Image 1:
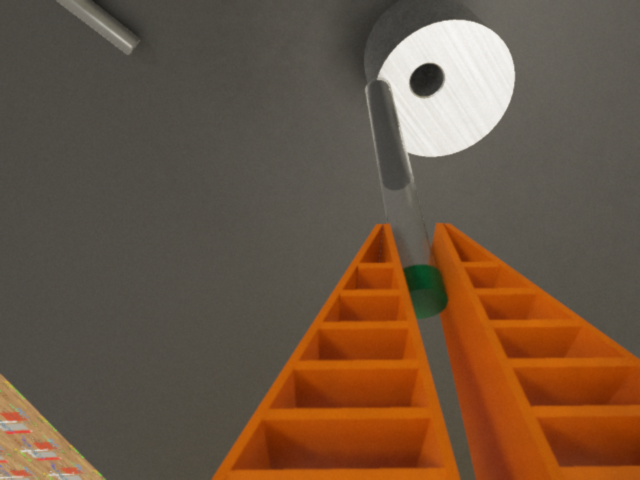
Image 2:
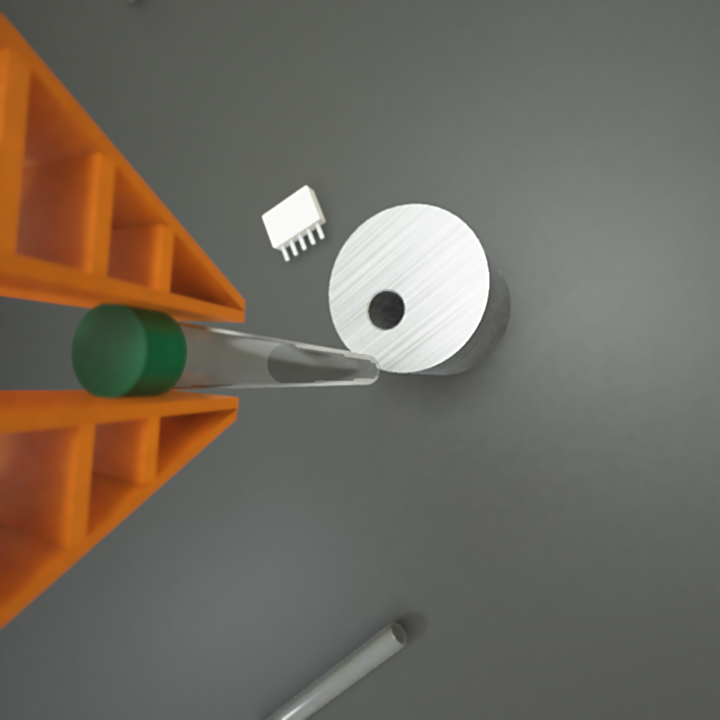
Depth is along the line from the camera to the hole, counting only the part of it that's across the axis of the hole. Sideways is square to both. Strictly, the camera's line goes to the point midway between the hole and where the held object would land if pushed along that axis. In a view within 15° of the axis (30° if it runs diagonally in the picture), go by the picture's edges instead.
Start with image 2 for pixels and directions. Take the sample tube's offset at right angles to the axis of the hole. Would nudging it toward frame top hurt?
No
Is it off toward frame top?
No
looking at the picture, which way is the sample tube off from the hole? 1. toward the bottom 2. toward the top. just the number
1
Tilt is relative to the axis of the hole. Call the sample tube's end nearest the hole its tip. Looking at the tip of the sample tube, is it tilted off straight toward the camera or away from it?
Away
